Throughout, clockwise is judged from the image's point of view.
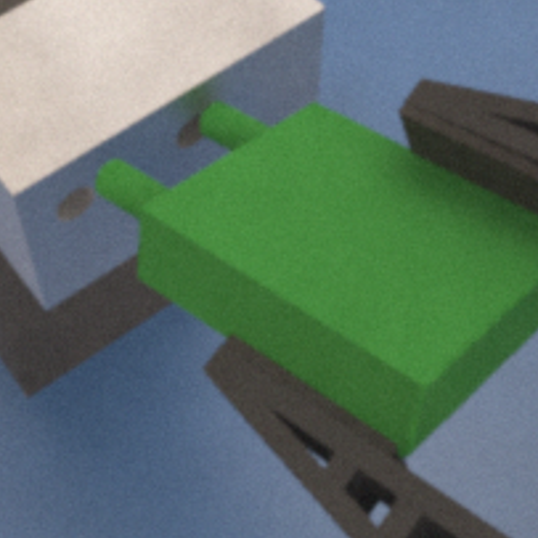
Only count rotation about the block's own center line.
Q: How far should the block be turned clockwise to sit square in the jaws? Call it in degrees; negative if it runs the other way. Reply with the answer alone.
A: -31

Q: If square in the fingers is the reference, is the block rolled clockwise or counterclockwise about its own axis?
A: Clockwise
